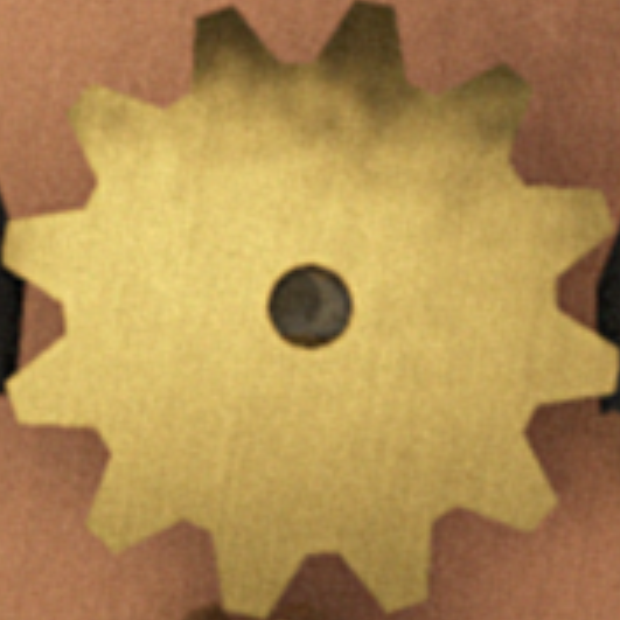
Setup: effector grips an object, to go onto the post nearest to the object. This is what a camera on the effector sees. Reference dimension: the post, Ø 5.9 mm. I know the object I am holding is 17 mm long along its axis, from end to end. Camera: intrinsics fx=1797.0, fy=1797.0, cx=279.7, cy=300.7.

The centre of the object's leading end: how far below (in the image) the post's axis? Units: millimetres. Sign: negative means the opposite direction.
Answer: 1.2
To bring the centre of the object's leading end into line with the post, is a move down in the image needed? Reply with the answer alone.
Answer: No
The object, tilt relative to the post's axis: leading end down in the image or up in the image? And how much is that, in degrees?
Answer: 0 degrees
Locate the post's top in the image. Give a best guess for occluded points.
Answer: (287, 300)
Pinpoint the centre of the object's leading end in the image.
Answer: (309, 311)
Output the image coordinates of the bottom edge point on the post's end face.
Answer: (287, 333)
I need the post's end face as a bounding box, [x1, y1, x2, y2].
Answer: [253, 266, 320, 333]
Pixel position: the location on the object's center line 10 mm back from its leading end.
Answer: (310, 308)
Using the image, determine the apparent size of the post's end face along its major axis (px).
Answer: 68
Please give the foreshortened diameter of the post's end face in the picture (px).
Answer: 67
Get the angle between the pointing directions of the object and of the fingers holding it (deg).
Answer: 21
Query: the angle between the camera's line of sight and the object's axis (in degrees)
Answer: 1
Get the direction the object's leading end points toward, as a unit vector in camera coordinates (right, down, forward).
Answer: [0.02, 0.03, 1.00]
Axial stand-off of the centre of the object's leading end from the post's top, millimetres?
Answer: Hard to tell from nearly end-on: about 0 to 15 mm. A side view would help.
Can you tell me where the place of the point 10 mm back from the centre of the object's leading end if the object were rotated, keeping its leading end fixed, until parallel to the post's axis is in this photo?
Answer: (299, 309)
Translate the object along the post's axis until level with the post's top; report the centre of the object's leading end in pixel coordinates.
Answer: (317, 313)
